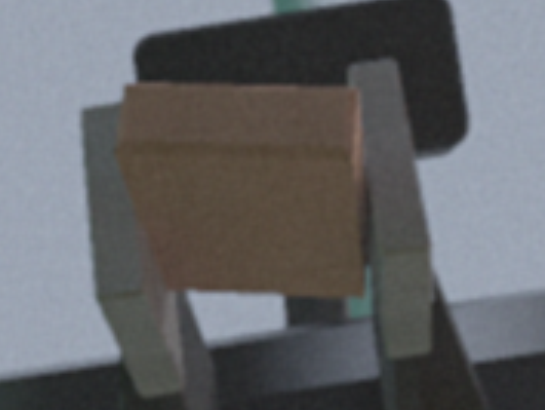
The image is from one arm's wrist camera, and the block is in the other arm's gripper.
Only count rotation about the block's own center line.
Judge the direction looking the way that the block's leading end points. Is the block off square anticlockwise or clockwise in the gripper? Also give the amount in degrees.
12 deg anticlockwise
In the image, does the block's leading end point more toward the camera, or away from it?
Toward
